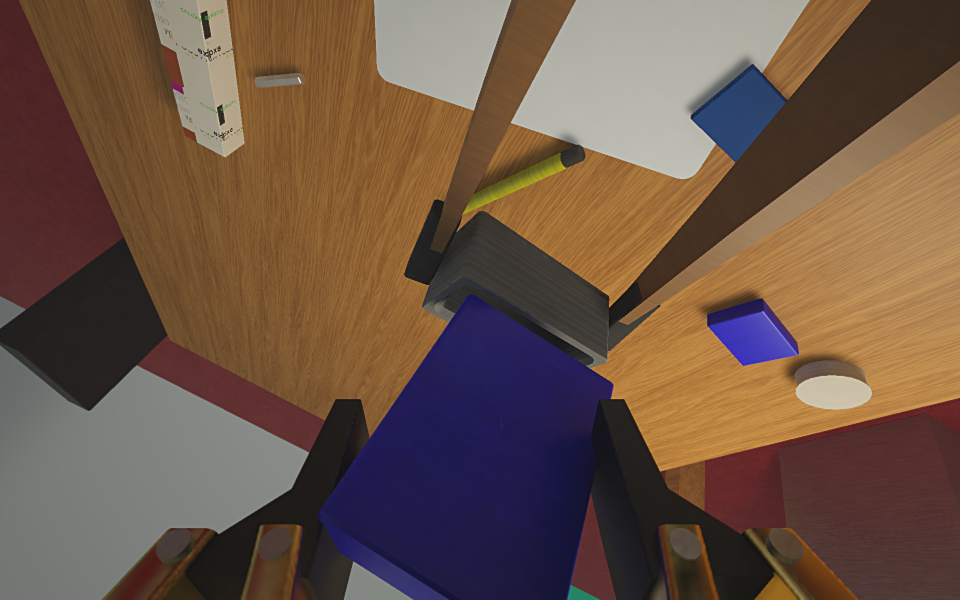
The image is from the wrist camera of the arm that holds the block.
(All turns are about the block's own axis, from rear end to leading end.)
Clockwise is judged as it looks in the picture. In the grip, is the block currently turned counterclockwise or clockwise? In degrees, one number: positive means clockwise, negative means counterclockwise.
24
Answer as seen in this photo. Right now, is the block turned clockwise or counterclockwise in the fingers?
clockwise
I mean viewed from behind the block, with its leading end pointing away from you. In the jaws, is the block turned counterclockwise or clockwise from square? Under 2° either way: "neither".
clockwise
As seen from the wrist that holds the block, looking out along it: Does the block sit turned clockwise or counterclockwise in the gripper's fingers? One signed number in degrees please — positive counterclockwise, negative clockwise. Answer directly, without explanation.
-24
